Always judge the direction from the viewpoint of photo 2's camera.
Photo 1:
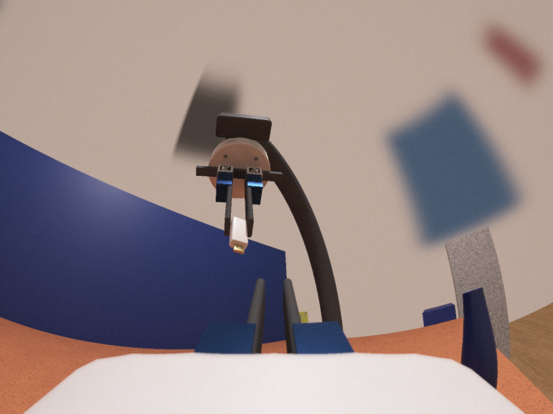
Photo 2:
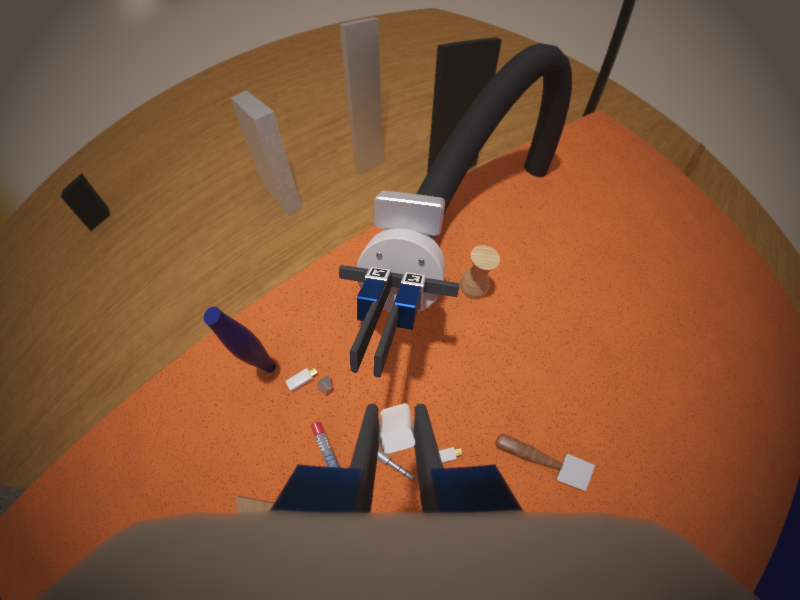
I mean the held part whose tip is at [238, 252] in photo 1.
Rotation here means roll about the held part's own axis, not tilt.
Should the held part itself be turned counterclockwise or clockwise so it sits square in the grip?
Clockwise
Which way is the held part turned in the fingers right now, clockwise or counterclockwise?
Counterclockwise
